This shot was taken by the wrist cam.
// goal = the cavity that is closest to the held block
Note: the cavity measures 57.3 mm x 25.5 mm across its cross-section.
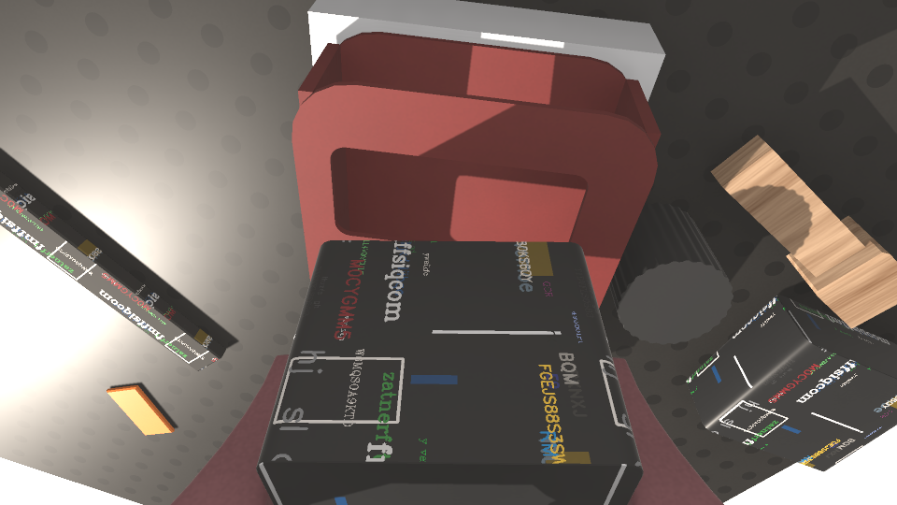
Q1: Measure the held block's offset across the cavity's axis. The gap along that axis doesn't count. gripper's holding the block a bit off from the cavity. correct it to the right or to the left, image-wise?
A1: to the left
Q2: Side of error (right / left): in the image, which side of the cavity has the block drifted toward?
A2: Right
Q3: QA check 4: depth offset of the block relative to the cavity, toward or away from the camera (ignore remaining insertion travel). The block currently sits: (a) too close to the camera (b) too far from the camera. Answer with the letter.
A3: b
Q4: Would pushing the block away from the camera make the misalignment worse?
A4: Yes
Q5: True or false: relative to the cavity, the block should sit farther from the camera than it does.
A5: False
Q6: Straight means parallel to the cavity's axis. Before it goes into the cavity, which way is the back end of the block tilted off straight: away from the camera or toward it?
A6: The back end is tilted 2° toward the camera.
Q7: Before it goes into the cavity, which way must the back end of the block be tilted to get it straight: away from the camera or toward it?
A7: The back end must be tilted 2° away from the camera.
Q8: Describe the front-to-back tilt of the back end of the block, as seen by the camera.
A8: Leaning toward the camera
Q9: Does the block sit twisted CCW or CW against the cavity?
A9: It sits twisted 5° CCW.
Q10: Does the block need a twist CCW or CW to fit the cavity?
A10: It needs a 5° twist CW.
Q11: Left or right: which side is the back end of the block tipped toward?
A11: Right
